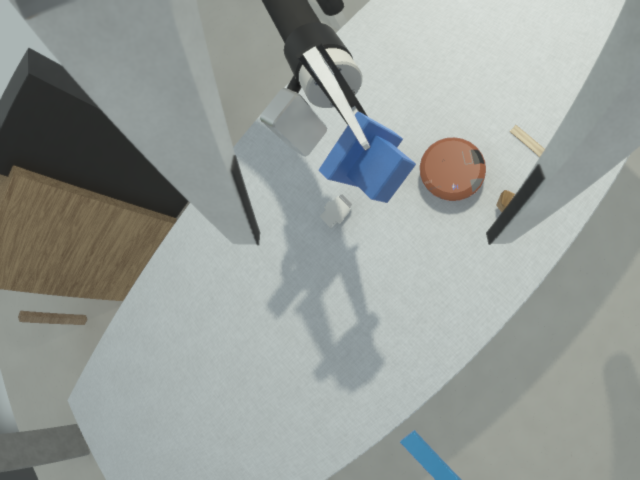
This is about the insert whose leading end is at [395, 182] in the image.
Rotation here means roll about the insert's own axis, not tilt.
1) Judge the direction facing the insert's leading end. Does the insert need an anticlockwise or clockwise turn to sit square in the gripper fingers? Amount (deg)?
19° clockwise
